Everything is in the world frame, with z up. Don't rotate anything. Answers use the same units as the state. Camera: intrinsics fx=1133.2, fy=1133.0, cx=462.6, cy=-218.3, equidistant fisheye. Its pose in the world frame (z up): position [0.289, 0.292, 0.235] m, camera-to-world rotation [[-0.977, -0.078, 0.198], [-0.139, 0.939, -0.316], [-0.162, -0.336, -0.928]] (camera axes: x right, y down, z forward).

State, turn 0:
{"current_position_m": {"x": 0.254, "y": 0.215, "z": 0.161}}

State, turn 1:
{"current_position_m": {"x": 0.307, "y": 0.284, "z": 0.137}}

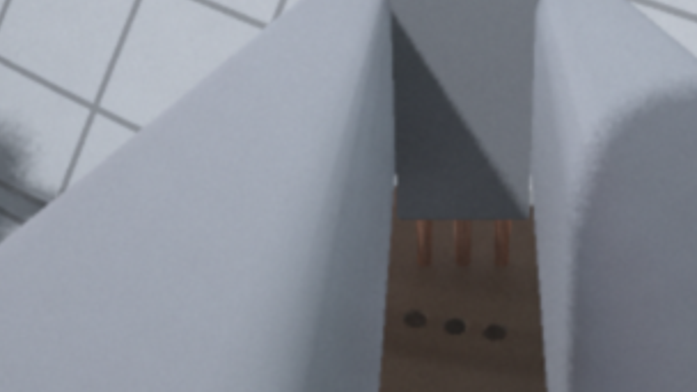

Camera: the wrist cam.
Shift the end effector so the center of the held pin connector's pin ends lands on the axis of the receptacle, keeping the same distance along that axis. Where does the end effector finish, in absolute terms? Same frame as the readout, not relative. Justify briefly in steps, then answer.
Now at {"x": 0.307, "y": 0.284, "z": 0.137}
Move by {"x": -0.001, "y": 0.005, "z": 0.006}
x: 0.307 - 0.001 = 0.306
y: 0.284 + 0.005 = 0.289
z: 0.137 + 0.006 = 0.143
Answer: {"x": 0.306, "y": 0.289, "z": 0.143}
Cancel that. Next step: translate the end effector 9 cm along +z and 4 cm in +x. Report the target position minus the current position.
{"x": 0.040, "y": 0.000, "z": 0.090}
